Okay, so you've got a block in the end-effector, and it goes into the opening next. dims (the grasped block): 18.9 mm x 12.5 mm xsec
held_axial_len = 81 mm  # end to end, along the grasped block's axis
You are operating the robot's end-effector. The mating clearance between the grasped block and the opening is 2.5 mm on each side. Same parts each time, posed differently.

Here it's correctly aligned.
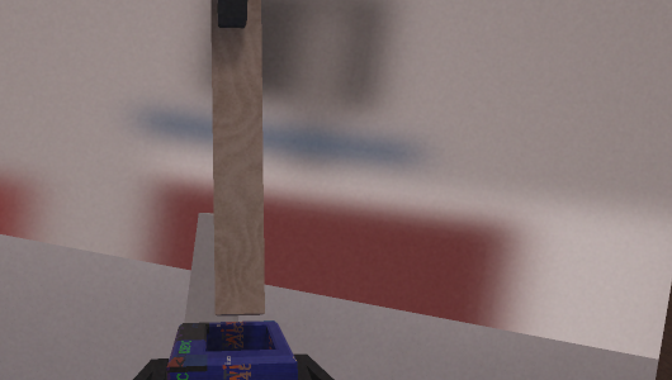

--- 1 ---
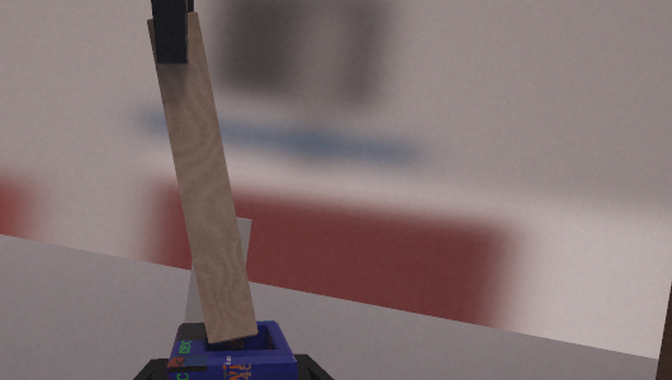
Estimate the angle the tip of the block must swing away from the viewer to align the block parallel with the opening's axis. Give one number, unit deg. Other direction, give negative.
0
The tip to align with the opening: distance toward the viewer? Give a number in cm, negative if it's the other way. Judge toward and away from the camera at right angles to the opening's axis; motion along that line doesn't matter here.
-0.21
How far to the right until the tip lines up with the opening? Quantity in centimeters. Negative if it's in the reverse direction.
0.16
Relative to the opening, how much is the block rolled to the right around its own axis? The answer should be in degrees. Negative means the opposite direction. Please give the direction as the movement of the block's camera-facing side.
0
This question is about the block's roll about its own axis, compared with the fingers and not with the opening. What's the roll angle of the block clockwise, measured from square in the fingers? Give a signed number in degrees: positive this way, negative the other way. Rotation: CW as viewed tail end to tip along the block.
-3
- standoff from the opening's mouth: 0.21 cm

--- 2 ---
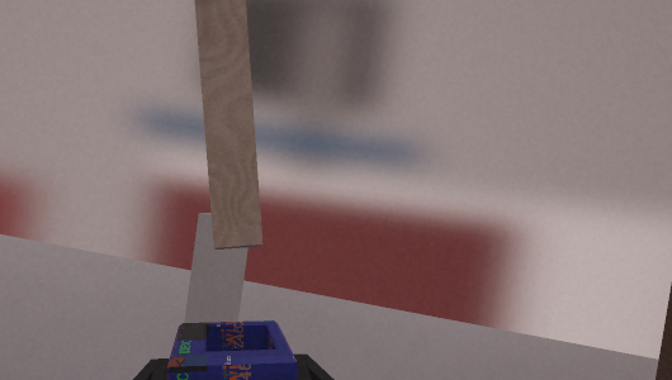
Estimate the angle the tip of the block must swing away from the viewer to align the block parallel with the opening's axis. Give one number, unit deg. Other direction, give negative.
-3
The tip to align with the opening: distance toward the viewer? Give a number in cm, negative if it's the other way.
0.19
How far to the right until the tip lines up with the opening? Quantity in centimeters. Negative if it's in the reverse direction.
0.01
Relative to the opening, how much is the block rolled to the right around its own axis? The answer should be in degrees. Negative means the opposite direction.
0
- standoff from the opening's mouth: 2.50 cm

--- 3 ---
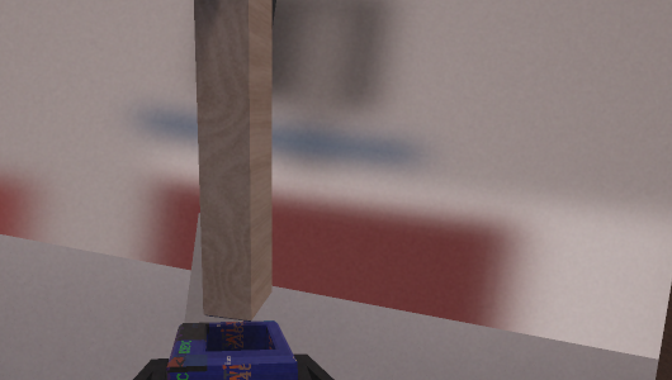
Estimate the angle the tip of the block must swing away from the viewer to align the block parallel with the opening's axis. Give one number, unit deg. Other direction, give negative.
-10
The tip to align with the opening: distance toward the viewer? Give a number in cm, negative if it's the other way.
-0.37
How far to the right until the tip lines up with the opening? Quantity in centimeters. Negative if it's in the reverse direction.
-0.03
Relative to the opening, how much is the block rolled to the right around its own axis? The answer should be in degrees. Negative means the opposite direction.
-22
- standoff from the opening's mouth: 0.93 cm
